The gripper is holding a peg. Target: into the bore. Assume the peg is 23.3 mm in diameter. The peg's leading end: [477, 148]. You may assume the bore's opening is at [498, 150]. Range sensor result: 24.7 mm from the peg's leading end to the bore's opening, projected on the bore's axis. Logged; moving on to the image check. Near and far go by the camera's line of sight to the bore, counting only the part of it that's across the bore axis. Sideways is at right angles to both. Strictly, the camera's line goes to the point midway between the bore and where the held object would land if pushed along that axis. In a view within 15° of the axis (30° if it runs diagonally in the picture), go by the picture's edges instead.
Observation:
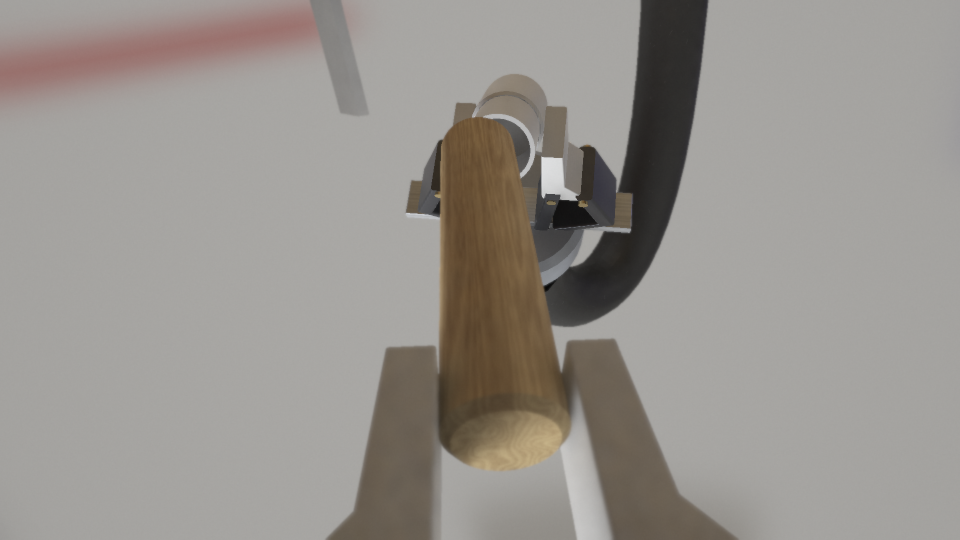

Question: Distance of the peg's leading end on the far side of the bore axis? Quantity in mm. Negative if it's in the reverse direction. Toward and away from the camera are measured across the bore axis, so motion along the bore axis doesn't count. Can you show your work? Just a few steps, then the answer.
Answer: Tip at [477, 148], bore at [498, 150]
Gap along the axis ≈ 24.7 mm
Pushed straight in, it lands at [488, 124]
Its miss has a component of 19.5 px closer to the camera
Scale that way ≈ 2.65 px/mm
Offset = 19.5 / 2.65 = 7.4 mm
Answer: -7.4

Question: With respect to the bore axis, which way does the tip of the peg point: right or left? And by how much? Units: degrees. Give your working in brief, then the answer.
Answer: Tip at [477, 148]
50 mm back along its center line: [486, 245]
If it were straight, that would be at [442, 219]
The difference has a component of 51.2 px right
At about 4.08 px/mm, that's 51.2 / 4.08 = 12.5 mm
Its rear end leans asin(12.5 / 50) = 14° that way, so its tip points left
Answer: Left, 14°

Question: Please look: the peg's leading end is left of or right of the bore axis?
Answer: Left

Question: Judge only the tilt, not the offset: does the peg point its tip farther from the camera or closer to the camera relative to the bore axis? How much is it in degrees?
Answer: Closer, 3°

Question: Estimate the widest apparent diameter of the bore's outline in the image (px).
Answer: 64 px

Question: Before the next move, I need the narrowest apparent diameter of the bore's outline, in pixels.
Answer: 61 px

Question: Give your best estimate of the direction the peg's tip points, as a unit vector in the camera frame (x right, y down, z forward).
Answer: [-0.05, -0.66, 0.75]
